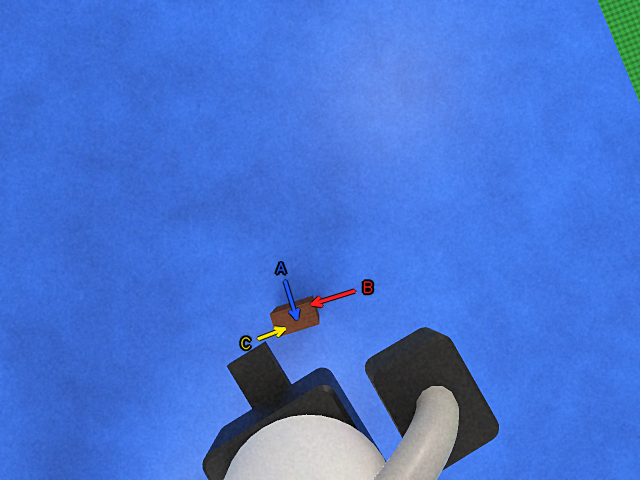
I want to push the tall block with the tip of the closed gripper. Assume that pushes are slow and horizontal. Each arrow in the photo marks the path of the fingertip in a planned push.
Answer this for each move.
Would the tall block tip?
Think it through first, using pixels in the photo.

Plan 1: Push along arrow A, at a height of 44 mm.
Center of mass: [296, 314]
Path: [285, 281] to [296, 318]
The push is 44 mm up, and the edge of the base is 10 mm past the center of mass.
Tipping takes table friction over about 0.2, and most tables have more.
Answer: Yes.
